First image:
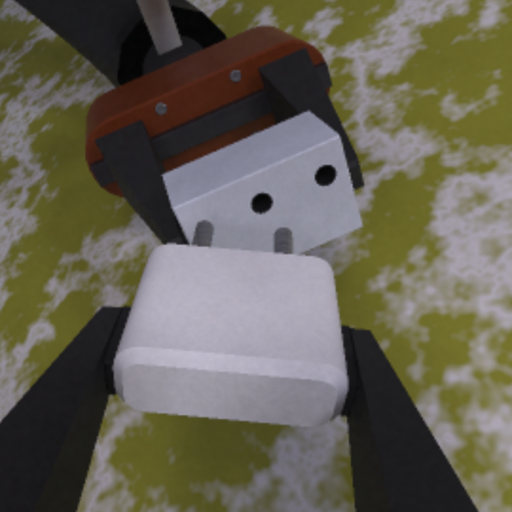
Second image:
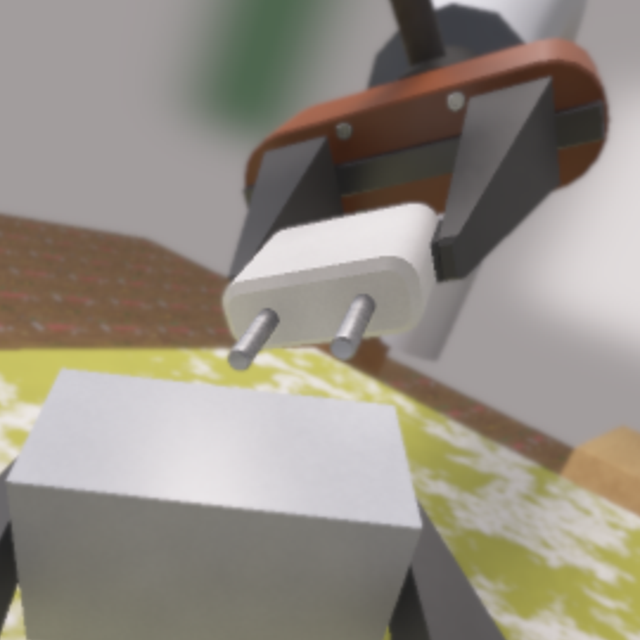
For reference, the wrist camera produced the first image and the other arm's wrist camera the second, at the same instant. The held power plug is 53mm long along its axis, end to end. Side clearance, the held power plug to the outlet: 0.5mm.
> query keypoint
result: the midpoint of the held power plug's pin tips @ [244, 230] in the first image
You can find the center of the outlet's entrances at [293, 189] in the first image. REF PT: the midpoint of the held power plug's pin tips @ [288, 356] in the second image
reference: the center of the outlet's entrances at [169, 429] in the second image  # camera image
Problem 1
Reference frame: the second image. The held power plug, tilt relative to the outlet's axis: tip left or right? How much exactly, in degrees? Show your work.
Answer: Tip at [288, 356]
50 mm back along its center line: [350, 252]
If it were straight, that would be at [286, 245]
The difference has a component of 63.4 px right
At about 4.42 px/mm, that's 63.4 / 4.42 = 14.3 mm
Its tail end leans asin(14.3 / 50) = 17° that way, so its tip points left
Answer: 17° left

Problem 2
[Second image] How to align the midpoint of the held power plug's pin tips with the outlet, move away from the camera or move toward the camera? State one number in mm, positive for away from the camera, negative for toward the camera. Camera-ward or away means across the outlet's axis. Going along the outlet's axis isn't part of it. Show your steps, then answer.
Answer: The second image: tip at [288, 356], outlet at [169, 429]
The first image: tip at [244, 230], outlet at [293, 189]
Let g be the gap along the axis, d the offset away from the second image's camera, and s the offset to the right in the second image
s ≈ 17.7 mm
In the second image it looks 16.5 mm out along the axis: 0.61 g - 0.79 d + 0.11 s = 16.5
In the first image it looks 0.0 mm out along the axis: 0.48 g + 0.83 d - 0.28 s = 0.0
Solving: g = 18.1 mm, d = -4.5 mm
Answer: 4.5

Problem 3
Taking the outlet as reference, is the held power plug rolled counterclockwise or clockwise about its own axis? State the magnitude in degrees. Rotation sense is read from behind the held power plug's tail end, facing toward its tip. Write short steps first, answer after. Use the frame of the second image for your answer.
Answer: Across its tip, its midline runs from [227, 363] to [354, 348]
Matched to the outlet, that would run from [224, 339] to [354, 373]
So it's rolled about 23° clockwise
Answer: 23° clockwise

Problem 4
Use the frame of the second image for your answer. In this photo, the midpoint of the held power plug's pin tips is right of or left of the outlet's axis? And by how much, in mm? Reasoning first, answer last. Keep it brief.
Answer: Tip at [288, 356], outlet at [169, 429]
Gap along the axis ≈ 18.2 mm
Pushed straight in, it lands at [288, 417]
Its miss has a component of 116.9 px right
Scale that way ≈ 6.62 px/mm
Offset = 116.9 / 6.62 = 17.7 mm
Answer: 17.7 mm right

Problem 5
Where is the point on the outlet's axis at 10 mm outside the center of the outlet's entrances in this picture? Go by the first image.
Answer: [305, 203]

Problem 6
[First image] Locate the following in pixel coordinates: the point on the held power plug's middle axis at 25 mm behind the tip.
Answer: [238, 293]

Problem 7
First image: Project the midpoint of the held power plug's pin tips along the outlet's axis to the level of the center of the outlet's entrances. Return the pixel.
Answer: [228, 201]
